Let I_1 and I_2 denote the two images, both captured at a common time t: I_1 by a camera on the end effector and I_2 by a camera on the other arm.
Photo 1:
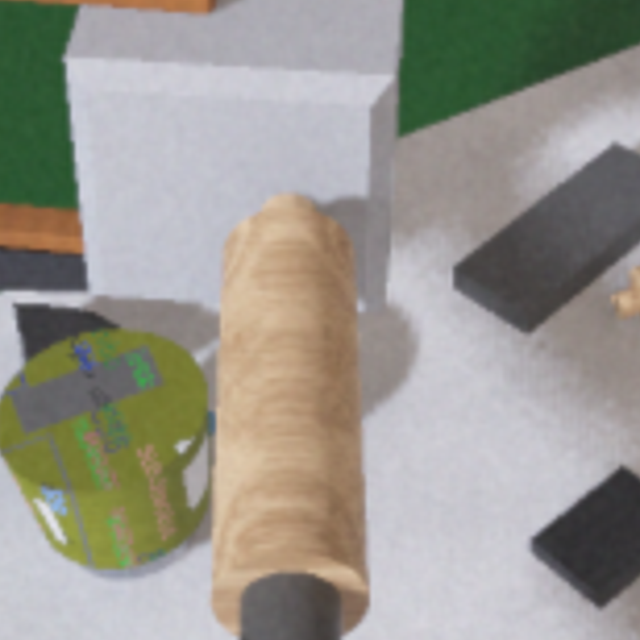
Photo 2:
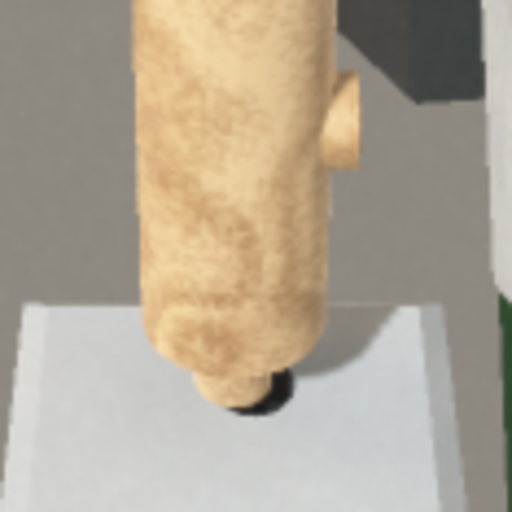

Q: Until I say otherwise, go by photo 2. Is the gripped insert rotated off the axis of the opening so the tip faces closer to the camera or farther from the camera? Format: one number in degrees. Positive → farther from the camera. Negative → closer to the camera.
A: -6
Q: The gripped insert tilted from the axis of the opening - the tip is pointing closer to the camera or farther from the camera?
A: closer
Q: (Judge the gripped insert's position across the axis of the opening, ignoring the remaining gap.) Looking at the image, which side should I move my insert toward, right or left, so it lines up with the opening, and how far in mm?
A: Right, 1.2 mm
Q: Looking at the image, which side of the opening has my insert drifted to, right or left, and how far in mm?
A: Left, 1.2 mm
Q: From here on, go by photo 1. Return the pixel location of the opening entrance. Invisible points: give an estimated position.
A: (289, 220)
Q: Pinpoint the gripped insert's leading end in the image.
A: (288, 212)
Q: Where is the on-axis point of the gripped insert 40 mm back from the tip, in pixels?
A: (290, 604)
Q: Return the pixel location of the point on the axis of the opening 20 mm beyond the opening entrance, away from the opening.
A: (264, 394)
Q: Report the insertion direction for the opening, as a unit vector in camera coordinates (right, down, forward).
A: [0.08, -0.64, 0.76]
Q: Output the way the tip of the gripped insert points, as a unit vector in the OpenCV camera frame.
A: [-0.02, -0.65, 0.76]
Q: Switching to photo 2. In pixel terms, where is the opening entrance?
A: (253, 384)
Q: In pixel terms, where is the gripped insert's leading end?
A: (233, 381)
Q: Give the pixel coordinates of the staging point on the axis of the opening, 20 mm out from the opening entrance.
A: (256, 142)
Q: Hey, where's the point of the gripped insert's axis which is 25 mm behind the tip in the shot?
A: (234, 41)
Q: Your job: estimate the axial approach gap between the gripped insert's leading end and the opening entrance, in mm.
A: 0.3 mm
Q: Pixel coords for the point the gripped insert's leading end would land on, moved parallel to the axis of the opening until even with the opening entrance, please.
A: (233, 385)
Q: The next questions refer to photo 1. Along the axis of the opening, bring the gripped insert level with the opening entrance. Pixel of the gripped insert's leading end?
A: (288, 209)
